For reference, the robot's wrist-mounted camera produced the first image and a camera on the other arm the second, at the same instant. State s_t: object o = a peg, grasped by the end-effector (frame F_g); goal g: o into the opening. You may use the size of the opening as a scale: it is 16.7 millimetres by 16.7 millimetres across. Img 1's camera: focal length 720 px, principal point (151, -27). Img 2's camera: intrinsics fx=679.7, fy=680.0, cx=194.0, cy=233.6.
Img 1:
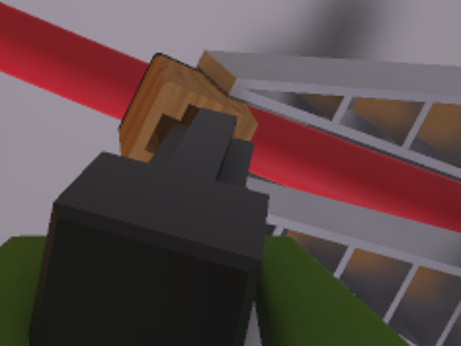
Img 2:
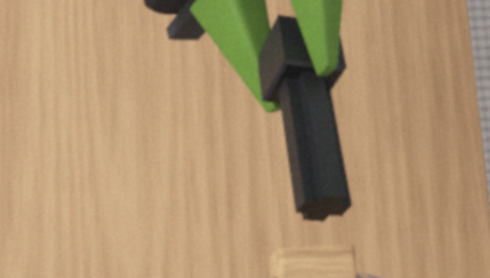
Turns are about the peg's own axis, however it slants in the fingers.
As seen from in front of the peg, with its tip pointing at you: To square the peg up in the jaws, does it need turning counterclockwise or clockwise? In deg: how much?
clockwise, 11°

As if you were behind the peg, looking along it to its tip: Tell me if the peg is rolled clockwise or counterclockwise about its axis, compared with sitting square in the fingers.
clockwise
